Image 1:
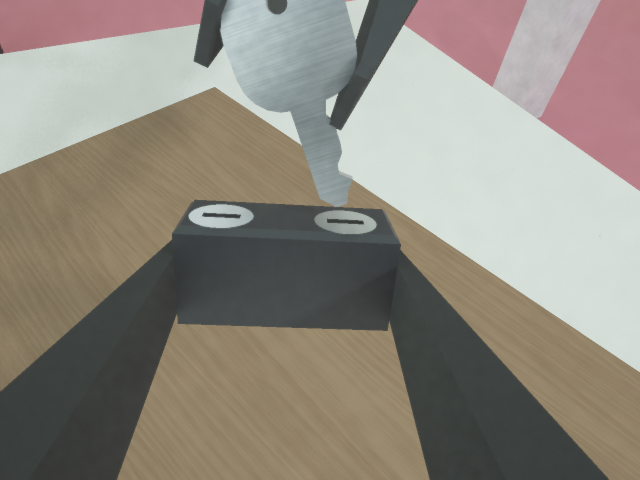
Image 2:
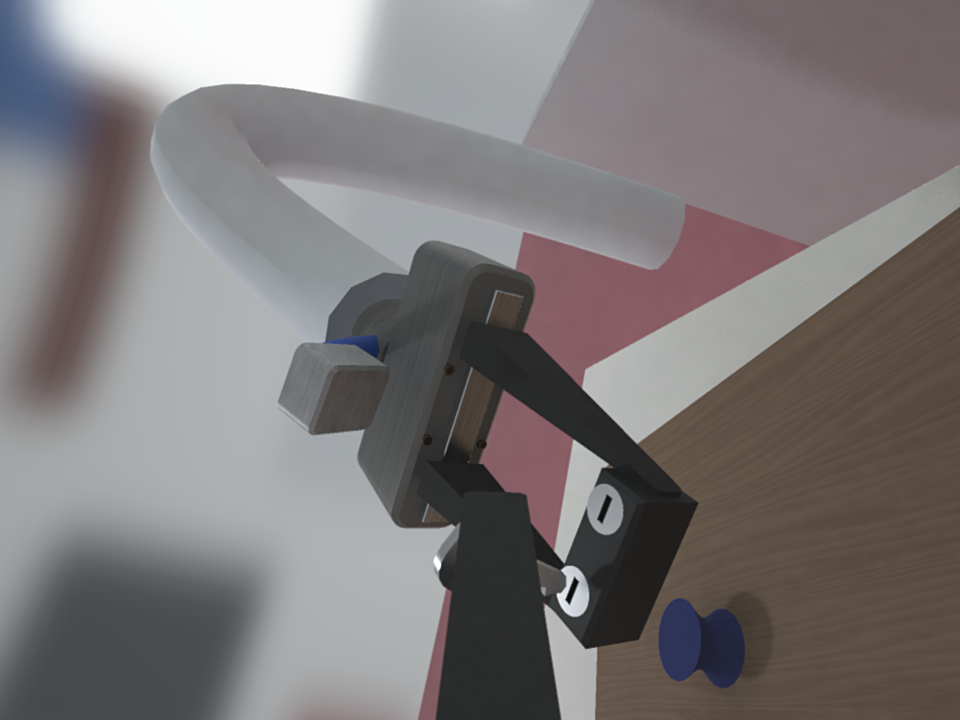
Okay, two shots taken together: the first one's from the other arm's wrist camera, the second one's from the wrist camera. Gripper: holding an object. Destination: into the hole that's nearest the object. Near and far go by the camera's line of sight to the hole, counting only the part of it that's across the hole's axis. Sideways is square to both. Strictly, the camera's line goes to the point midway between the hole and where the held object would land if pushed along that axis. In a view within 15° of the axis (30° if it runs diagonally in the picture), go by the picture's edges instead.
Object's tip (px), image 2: (561, 587)
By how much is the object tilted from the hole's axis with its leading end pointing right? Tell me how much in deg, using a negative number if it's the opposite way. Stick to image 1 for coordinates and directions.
22
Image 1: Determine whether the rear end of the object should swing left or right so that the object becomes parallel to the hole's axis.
Right
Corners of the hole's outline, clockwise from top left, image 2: (574, 576), (579, 581), (569, 605), (565, 599)
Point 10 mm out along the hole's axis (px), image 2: (546, 593)
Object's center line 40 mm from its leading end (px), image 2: (470, 547)
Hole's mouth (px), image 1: (345, 221)
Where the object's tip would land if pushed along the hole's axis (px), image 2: (572, 586)
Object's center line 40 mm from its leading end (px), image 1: (281, 14)
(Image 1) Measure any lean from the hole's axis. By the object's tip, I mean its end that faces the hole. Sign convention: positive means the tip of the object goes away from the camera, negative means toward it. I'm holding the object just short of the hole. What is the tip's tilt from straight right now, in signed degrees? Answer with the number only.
4
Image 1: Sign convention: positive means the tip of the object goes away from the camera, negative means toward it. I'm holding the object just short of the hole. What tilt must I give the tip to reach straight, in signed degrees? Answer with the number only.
-4
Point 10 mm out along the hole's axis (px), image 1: (349, 179)
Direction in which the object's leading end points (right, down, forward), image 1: [0.30, 0.86, 0.42]
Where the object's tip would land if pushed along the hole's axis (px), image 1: (339, 222)
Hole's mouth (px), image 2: (572, 590)
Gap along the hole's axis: 4.5 mm
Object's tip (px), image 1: (341, 203)
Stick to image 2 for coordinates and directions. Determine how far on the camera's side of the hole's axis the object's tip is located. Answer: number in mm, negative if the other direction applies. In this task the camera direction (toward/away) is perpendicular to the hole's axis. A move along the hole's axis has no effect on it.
0.6
